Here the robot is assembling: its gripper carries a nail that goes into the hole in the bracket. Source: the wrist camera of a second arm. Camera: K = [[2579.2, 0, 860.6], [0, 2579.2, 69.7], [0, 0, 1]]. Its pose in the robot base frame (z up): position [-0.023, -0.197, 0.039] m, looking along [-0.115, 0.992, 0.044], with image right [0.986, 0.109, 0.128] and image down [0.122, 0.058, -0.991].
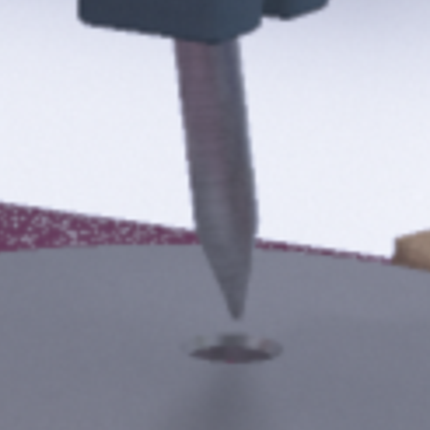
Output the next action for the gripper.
Tilt the nail's rear end 10° to the right and 5° toward the viewer, pivoting on its tip. Move the nail 1.5 mm toward the viewer. Then slide it straight in.

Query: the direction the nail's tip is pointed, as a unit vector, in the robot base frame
[0.19, 0.19, -0.96]

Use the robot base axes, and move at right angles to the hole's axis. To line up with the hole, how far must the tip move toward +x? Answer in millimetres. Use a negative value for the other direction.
0.3

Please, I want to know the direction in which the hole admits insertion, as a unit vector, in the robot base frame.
[0.00, 0.21, -0.98]
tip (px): (237, 319)
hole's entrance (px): (231, 348)
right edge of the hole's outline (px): (273, 349)
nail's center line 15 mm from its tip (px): (214, 113)
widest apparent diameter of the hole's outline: 84 px
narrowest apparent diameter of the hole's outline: 23 px
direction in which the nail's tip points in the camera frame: [0.08, 0.99, 0.13]
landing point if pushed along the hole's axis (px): (236, 341)
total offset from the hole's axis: 1.6 mm
